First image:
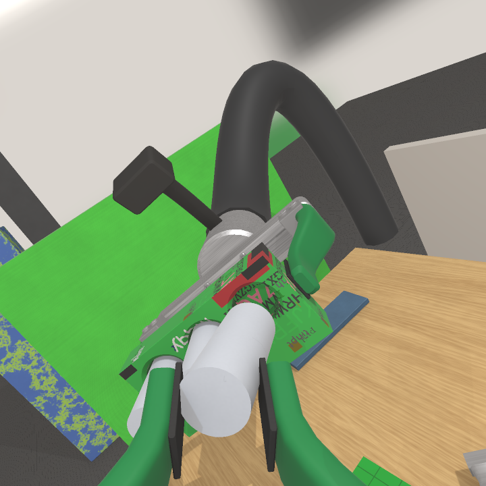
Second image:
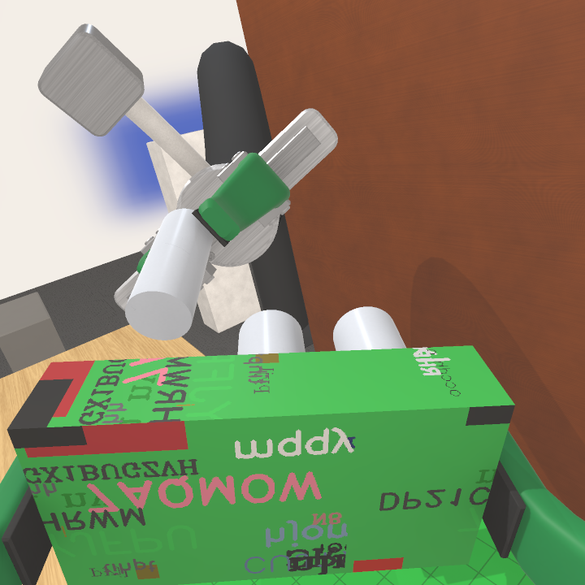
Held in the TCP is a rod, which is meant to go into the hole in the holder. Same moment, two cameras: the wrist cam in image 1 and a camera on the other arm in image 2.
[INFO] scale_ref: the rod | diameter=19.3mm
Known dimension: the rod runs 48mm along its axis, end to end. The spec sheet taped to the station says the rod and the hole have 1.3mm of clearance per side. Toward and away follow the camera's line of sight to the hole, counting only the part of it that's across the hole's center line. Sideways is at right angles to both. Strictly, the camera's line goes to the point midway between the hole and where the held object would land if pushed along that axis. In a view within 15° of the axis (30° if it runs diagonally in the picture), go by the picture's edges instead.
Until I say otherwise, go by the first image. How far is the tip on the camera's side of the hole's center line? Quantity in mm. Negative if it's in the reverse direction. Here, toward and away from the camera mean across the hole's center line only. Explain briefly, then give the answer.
The first image: tip at (249, 327), hole at (255, 307)
The second image: tip at (158, 316), hole at (153, 417)
Let g be the gap along the axis, d the offset away from the first image's camera, and s the offset to the right in the first image
s ≈ -2.3 mm
In the first image it looks 7.1 mm out along the axis: 0.44 g + 0.9 d + 0.01 s = 7.1
In the second image it looks 27.7 mm out along the axis: 0.7 g - 0.34 d - 0.63 s = 27.7
Solving: g = 33.4 mm, d = -8.4 mm
So: 8.4
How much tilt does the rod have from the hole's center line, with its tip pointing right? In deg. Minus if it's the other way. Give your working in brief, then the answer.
Tip at (249, 327)
30 mm back along its center line: (230, 367)
If it were straight, that would be at (247, 377)
The difference has a component of 18.0 px left
At about 3.4 px/mm, that's 18.0 / 3.4 = 5.3 mm
Its tail end leans asin(5.3 / 30) = 10° that way, so its tip points right
So: 10
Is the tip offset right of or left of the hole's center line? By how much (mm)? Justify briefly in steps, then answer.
Tip at (249, 327), hole at (255, 307)
Gap along the axis ≈ 33.6 mm
Pushed straight in, it lands at (250, 290)
Its miss has a component of 5.0 px left
Scale that way ≈ 2.19 px/mm
Offset = 5.0 / 2.19 = 2.3 mm
So: 2.3 mm left
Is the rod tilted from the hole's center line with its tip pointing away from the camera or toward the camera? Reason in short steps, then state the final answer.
Tip at (249, 327)
30 mm back along its center line: (230, 367)
If it were straight, that would be at (247, 377)
The difference has a component of 8.4 px toward the camera
At about 2.93 px/mm, that's 8.4 / 2.93 = 2.9 mm
Its tail end leans asin(2.9 / 30) = 6° that way, so its tip points away from the camera
So: Away
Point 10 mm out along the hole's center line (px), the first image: (255, 318)
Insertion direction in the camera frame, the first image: [0.03, -0.29, 0.96]
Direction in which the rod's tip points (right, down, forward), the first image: [0.20, -0.19, 0.96]
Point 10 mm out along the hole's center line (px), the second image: (161, 389)
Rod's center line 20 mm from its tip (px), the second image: (172, 275)
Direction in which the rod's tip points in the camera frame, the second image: [0.00, 0.63, -0.78]
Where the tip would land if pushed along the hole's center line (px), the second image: (130, 392)
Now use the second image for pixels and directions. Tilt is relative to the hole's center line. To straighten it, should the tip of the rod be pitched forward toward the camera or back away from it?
The tip should be pitched forward toward the camera.
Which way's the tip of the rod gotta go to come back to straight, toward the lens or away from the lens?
Toward
